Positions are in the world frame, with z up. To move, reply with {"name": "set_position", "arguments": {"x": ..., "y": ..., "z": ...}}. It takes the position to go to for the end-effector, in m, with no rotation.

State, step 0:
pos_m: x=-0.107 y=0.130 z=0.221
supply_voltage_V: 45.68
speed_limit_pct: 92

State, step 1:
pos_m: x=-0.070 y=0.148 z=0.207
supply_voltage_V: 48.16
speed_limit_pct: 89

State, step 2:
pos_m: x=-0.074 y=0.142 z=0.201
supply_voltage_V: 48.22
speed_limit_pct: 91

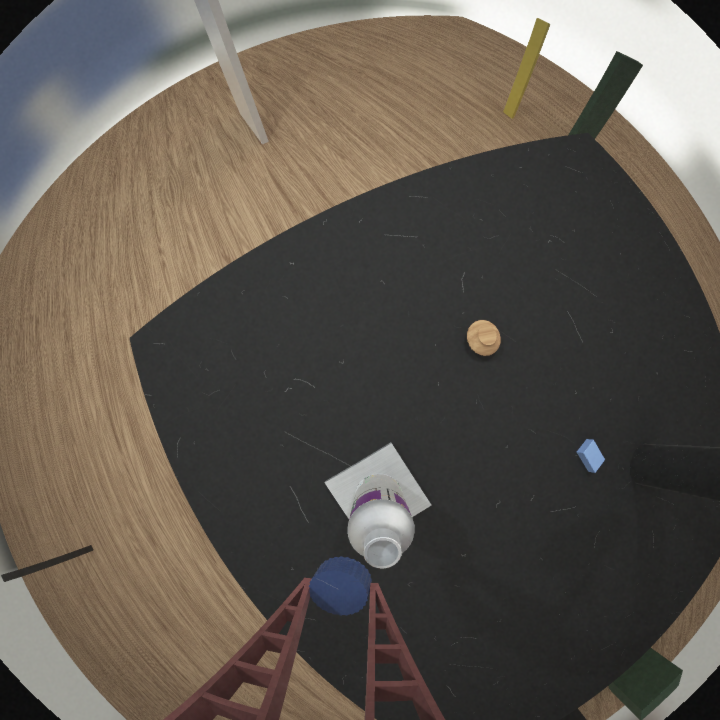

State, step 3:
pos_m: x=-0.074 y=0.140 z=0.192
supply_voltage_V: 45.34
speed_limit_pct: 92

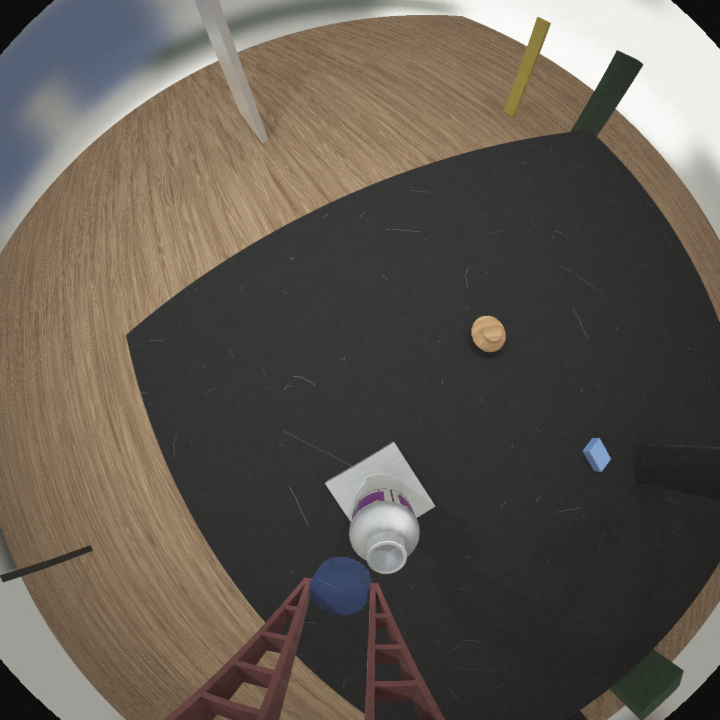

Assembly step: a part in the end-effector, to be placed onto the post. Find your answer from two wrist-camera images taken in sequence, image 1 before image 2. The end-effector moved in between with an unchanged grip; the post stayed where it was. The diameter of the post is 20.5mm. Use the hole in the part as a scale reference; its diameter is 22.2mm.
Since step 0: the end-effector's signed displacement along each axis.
x=0.033 y=0.010 z=-0.029
